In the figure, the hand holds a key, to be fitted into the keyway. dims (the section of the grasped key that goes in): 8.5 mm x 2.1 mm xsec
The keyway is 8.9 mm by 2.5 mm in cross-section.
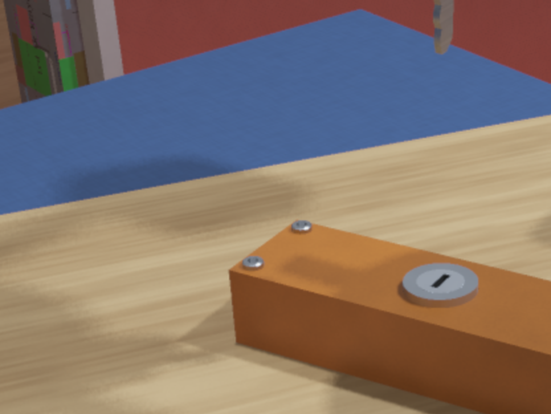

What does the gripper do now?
Swing the key's back end 2° left and 3° away from the camera, pivoting on its tip. Roll it 2° counterclockwise, as seen from its back end. Shift the key 1 mm left. Then guide it straight in.
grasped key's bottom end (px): (441, 52)
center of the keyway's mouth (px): (440, 281)
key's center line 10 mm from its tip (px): (442, 16)
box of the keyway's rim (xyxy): [429, 273, 451, 288]
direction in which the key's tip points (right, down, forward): [-0.03, 0.80, 0.60]
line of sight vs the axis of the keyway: 61°
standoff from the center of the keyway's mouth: 71 mm
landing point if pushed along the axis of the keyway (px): (443, 280)
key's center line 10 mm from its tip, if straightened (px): (440, 16)
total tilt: 4°
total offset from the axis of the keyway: 1 mm
